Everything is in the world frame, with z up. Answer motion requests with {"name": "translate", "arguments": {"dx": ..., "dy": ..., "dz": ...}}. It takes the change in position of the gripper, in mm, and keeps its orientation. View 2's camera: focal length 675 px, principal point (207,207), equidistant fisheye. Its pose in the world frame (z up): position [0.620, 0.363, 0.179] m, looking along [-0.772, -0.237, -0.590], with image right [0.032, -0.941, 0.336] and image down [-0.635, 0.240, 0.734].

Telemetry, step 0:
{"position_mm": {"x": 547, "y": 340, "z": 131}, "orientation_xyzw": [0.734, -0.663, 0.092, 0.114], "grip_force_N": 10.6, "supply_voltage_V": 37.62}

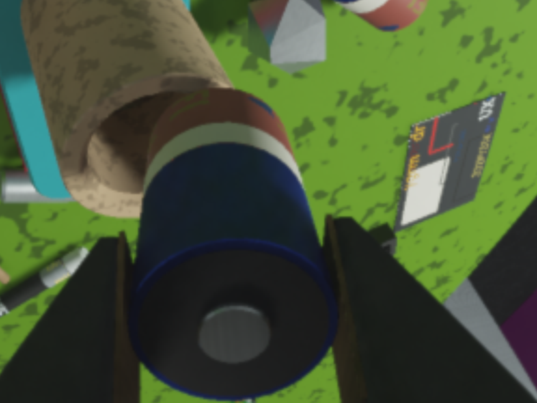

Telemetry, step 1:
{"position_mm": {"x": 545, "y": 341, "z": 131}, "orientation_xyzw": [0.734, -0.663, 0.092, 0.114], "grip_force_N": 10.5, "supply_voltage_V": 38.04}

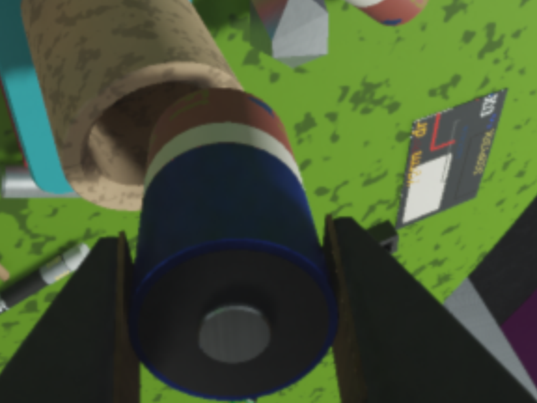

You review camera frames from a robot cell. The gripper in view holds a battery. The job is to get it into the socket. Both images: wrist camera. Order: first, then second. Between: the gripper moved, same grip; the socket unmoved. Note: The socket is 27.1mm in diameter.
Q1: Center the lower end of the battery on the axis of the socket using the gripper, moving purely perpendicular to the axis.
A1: {"name": "translate", "arguments": {"dx": -3, "dy": 9, "dz": 0}}
